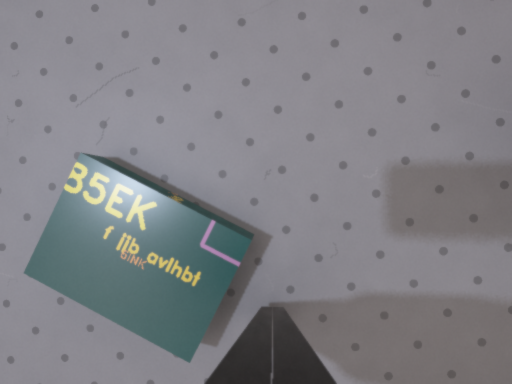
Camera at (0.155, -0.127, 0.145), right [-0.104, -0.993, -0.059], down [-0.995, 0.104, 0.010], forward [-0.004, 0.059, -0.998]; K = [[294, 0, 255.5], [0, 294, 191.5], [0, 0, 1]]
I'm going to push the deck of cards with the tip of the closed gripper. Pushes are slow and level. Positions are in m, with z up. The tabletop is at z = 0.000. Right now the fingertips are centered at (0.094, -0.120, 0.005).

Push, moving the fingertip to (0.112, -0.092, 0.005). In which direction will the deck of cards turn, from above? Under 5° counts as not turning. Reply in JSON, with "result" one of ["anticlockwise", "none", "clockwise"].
{"result": "none"}

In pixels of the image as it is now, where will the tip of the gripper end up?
(211, 283)

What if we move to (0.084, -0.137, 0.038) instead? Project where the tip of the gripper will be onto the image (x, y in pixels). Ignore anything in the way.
(321, 382)
